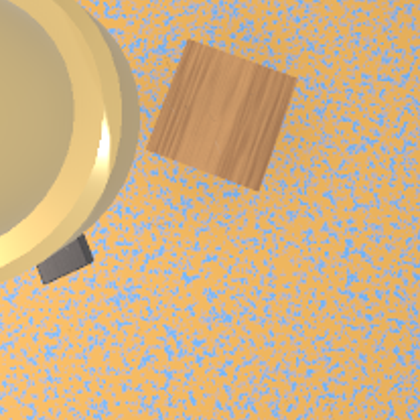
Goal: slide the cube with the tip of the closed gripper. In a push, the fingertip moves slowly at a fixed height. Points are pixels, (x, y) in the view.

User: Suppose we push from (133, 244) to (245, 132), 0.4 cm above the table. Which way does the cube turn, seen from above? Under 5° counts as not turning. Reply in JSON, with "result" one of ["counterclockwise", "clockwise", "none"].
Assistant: {"result": "counterclockwise"}
